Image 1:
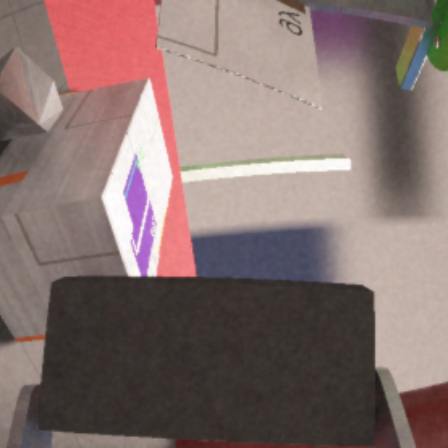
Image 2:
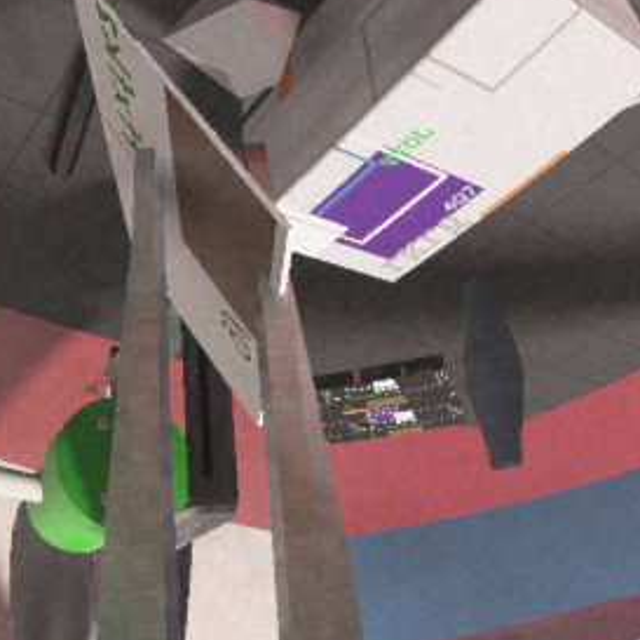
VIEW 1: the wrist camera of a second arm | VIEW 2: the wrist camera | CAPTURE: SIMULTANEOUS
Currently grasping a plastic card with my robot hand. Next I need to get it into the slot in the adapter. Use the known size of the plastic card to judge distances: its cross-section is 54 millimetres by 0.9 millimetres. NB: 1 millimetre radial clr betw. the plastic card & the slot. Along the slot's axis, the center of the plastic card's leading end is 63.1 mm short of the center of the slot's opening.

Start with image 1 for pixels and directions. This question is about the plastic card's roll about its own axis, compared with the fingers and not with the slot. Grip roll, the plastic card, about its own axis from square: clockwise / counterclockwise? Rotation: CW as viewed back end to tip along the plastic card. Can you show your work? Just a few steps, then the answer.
Across its tip, its midline runs from (160, 49) to (317, 108)
Square in the fingers, that would run from (154, 79) to (335, 82)
So it's rolled about 30° counterclockwise
Answer: counterclockwise

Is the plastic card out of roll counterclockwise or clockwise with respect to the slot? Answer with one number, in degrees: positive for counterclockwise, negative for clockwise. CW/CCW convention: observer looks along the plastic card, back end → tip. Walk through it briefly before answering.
Across its tip, its midline runs from (160, 49) to (317, 108)
Matched to the slot, that would run from (154, 79) to (335, 82)
So it's rolled about 30° counterclockwise
Answer: +30

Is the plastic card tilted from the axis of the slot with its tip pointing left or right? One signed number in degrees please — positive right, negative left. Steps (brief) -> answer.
Tip at (245, 78)
30 mm back along its center line: (243, 13)
If it were straight, that would be at (245, 13)
The difference has a component of 1.6 px left
At about 3.21 px/mm, that's 1.6 / 3.21 = 0.5 mm
Its back end leans asin(0.5 / 30) = 1° that way, so its tip points right
Answer: +1

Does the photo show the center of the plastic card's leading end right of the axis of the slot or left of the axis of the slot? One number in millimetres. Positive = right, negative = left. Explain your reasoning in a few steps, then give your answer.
Tip at (245, 78), slot at (220, 282)
Gap along the axis ≈ 63.1 mm
Pushed straight in, it lands at (241, 283)
Its miss has a component of 20.8 px right
Scale that way ≈ 4.29 px/mm
Offset = 20.8 / 4.29 = 4.8 mm
Answer: +4.8
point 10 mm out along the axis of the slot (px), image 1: (222, 243)
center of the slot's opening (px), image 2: (203, 385)
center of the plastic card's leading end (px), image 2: (192, 329)
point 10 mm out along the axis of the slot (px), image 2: (201, 376)
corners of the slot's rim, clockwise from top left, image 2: (194, 303), (203, 302), (212, 474), (202, 474)
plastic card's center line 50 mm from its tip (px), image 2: (178, 218)
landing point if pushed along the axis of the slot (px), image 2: (202, 401)

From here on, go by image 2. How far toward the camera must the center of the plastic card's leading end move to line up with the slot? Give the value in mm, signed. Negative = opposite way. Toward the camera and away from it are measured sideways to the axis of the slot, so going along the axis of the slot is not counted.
-4.8

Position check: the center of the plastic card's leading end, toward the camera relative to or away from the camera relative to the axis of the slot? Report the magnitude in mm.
toward, 4.8 mm

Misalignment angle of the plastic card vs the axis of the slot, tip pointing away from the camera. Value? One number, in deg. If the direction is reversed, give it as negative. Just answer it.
-1
